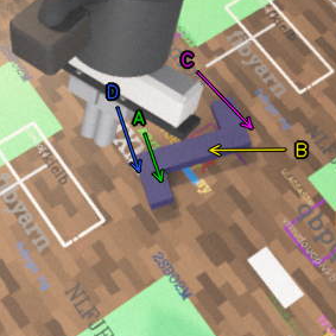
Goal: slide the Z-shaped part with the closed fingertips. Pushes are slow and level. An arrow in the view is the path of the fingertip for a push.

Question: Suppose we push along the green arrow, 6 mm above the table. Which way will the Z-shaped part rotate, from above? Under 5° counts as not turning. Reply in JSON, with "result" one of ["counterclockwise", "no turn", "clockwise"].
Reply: {"result": "counterclockwise"}
